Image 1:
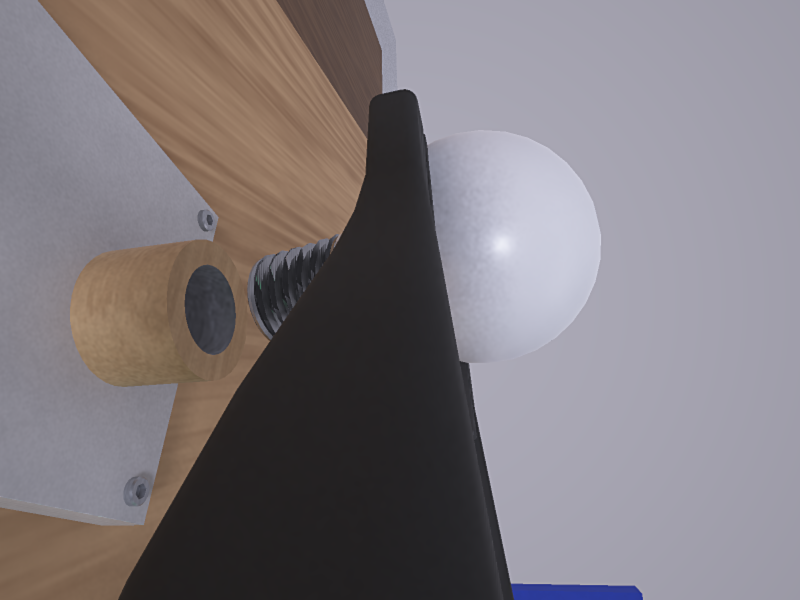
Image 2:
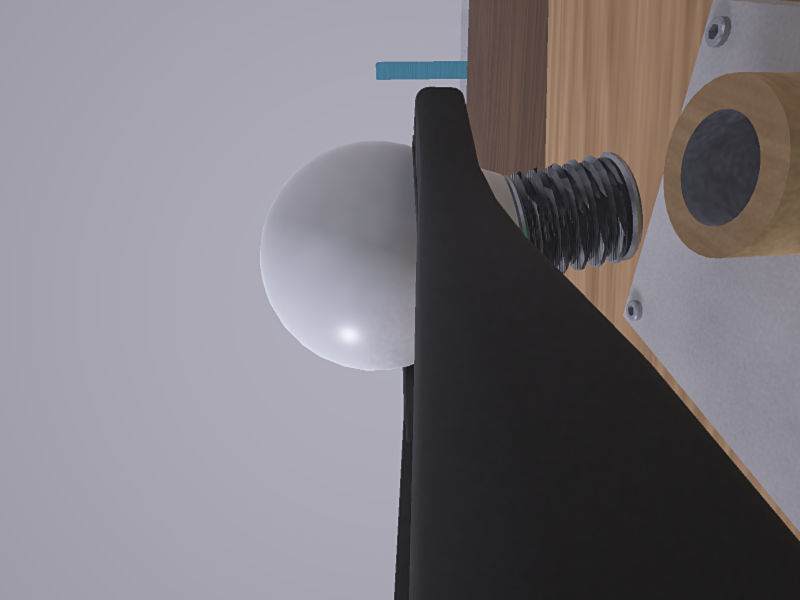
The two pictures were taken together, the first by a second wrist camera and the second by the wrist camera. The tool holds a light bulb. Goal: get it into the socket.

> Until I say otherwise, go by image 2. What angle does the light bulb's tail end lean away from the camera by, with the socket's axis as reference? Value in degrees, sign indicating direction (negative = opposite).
6

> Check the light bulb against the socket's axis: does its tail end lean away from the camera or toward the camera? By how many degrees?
Away, 6°

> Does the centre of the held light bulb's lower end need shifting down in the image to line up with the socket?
No

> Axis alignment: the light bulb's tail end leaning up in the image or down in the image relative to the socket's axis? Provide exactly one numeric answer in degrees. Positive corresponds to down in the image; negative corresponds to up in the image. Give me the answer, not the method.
10

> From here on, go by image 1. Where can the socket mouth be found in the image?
[212, 309]

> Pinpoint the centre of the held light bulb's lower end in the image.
[275, 302]

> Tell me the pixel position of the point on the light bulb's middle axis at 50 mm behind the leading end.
[561, 227]

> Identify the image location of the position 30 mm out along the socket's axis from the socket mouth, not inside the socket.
[360, 294]

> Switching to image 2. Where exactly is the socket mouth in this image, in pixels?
[716, 169]

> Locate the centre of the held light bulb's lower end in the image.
[619, 206]

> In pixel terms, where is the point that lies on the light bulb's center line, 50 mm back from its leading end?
[298, 273]

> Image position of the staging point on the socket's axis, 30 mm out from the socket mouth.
[526, 175]

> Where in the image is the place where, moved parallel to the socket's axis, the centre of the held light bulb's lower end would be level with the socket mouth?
[716, 203]

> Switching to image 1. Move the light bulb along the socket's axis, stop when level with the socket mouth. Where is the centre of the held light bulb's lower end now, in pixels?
[196, 310]

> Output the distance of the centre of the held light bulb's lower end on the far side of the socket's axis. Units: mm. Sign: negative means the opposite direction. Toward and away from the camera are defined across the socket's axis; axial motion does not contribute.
-5

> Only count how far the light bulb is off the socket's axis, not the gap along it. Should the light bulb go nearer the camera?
No
